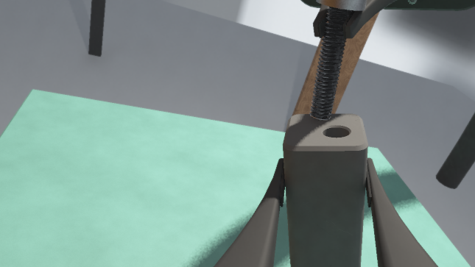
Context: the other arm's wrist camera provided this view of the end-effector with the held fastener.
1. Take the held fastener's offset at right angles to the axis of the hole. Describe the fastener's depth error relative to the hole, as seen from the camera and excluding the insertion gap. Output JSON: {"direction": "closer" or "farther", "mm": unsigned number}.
{"direction": "farther", "mm": 13.5}
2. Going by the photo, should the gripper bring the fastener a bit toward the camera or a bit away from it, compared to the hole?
A bit toward the camera, 13.5 mm.
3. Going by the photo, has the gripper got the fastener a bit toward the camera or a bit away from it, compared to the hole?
A bit away from the camera, 13.5 mm.
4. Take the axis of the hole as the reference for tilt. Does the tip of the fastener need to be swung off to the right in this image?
Yes.
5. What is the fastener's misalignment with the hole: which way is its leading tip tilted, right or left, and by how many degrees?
Left, 10 degrees
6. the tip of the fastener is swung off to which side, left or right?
left
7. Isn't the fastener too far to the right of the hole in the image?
No
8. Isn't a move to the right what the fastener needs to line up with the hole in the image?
Yes
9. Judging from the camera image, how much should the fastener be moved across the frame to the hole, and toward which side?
6.9 mm toward the right
